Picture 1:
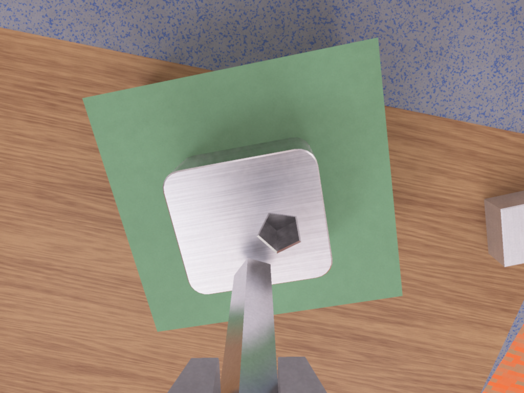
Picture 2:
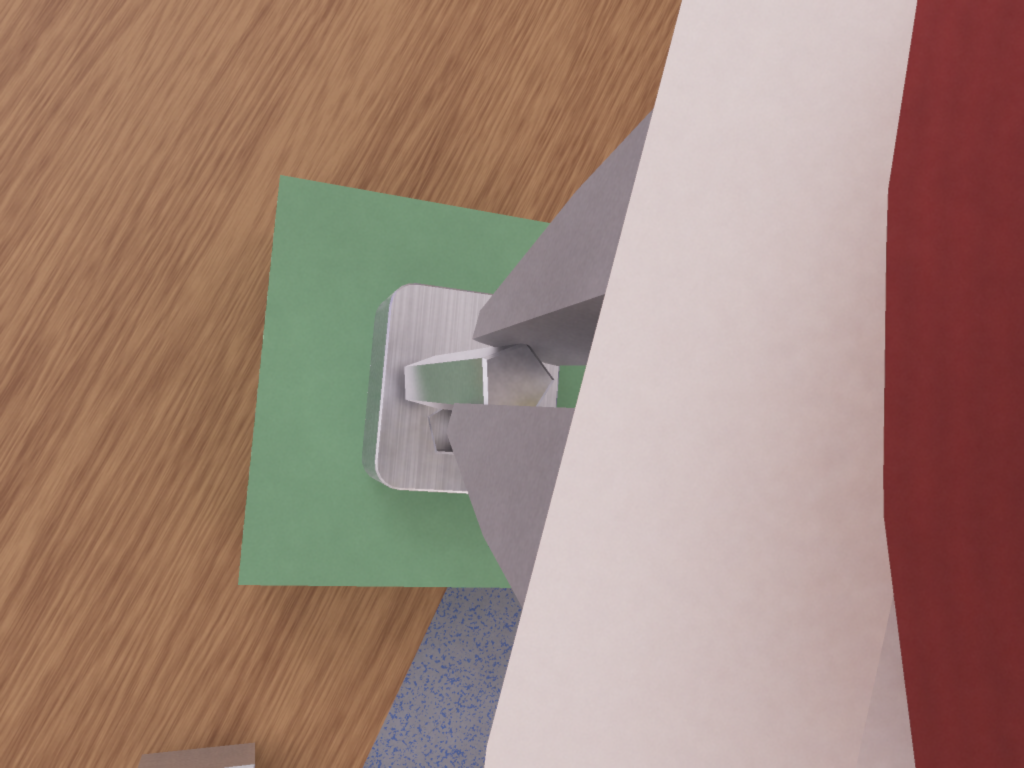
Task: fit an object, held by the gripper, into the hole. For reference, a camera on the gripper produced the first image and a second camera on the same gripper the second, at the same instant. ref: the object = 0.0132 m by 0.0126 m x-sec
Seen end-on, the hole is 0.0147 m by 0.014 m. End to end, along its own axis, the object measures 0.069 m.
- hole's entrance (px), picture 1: (279, 232)
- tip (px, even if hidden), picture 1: (254, 274)
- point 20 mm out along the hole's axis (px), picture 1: (280, 258)
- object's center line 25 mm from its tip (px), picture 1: (253, 317)
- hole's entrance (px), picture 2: (456, 428)
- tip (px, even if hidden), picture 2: (426, 382)
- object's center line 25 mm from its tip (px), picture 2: (451, 382)
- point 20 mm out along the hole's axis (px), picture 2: (477, 430)
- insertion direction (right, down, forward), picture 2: [-0.33, 0.04, 0.94]
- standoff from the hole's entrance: 8 mm
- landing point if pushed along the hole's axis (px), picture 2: (420, 383)
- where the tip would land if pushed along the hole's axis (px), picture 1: (255, 263)
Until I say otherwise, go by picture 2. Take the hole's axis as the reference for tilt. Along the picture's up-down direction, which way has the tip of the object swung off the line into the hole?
Upward
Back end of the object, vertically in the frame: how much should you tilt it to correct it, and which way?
2°, up
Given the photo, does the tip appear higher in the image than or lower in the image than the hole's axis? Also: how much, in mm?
12 mm higher
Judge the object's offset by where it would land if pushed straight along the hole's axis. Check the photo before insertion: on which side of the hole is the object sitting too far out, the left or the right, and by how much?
The left, 10 mm
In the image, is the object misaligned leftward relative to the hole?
Yes
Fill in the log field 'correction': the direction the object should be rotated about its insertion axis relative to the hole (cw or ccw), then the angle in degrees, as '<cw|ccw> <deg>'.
ccw 10
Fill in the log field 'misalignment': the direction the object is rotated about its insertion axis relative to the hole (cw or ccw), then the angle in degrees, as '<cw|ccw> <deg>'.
cw 10
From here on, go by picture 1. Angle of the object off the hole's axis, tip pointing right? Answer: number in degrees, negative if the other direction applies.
-2
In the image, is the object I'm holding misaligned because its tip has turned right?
No
